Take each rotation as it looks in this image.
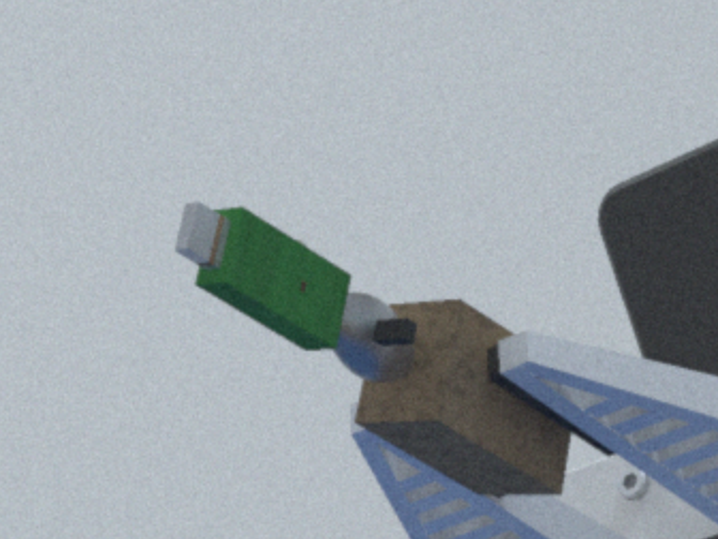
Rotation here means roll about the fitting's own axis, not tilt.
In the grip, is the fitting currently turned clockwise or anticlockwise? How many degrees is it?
clockwise, 17 deg

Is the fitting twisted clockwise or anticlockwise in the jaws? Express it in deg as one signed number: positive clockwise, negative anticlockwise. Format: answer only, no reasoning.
17
